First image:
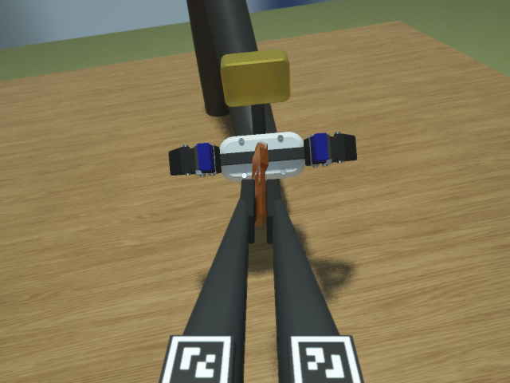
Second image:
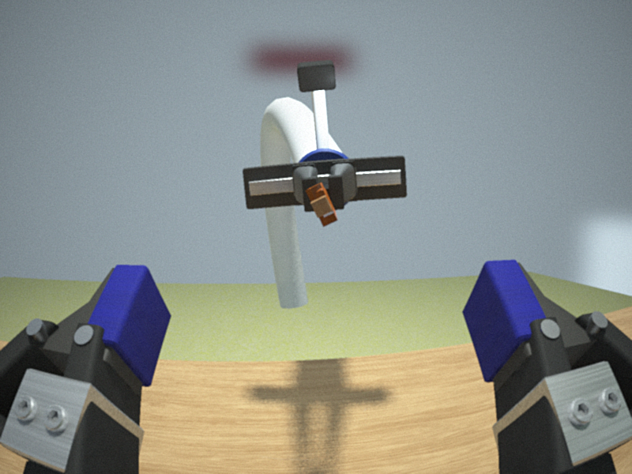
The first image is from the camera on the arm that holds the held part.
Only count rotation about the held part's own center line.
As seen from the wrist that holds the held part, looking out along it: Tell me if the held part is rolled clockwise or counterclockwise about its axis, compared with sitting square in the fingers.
clockwise
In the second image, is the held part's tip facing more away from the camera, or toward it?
toward
